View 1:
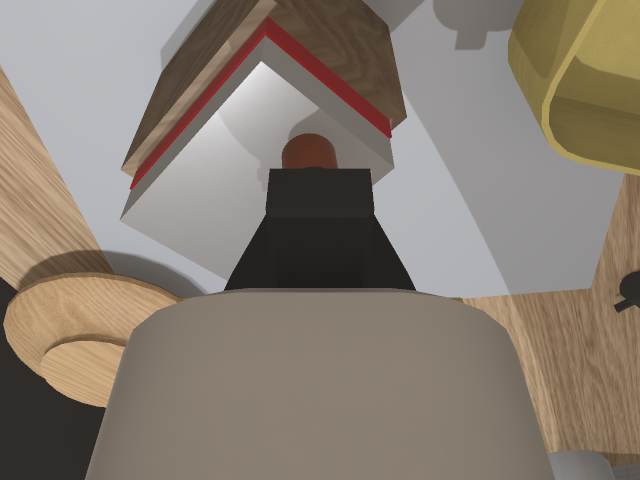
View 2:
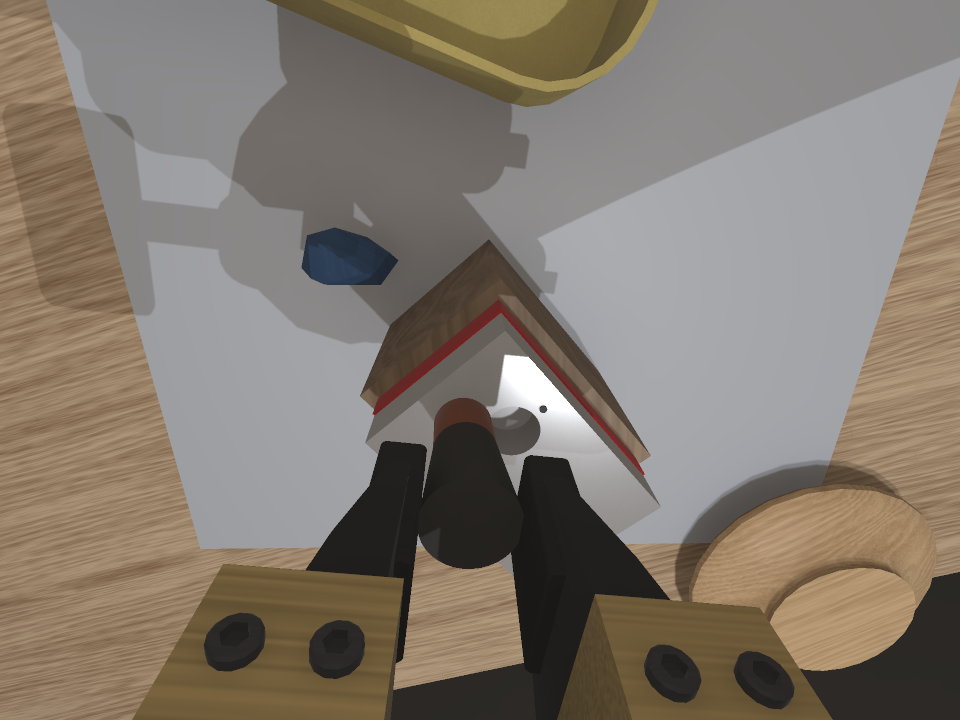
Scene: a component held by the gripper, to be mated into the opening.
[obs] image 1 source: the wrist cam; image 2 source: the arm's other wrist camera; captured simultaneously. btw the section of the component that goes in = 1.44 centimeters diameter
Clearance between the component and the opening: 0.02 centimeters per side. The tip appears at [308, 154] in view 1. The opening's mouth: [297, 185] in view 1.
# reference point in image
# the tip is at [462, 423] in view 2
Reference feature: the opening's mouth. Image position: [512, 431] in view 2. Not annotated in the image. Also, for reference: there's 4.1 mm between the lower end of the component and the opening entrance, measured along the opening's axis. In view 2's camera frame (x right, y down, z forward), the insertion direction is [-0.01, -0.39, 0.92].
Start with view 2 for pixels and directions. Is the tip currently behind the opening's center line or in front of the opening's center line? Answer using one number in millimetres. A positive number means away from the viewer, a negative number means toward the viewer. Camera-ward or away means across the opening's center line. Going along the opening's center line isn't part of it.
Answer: -6.1
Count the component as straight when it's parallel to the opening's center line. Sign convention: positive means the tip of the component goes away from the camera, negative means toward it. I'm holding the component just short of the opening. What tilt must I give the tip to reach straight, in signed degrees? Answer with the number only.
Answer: -4
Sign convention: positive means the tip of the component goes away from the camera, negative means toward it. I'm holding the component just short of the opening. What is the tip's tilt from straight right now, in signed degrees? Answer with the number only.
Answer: 4
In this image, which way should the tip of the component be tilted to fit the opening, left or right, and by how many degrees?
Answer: Right, 2 degrees
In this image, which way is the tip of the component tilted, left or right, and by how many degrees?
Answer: Left, 2 degrees
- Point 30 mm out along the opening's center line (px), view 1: [294, 258]
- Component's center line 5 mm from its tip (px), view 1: [309, 166]
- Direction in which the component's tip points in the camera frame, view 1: [-0.08, -0.70, 0.70]
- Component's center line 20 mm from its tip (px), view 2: [466, 463]
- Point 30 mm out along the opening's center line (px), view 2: [525, 506]
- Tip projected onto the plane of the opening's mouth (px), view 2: [462, 415]
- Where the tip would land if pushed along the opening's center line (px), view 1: [308, 146]
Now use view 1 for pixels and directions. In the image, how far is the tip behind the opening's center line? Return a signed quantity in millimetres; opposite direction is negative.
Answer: -13.6
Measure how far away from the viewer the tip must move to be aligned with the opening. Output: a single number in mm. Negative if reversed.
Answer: +13.6
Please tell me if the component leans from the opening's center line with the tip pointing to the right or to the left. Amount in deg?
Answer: Left, 5°
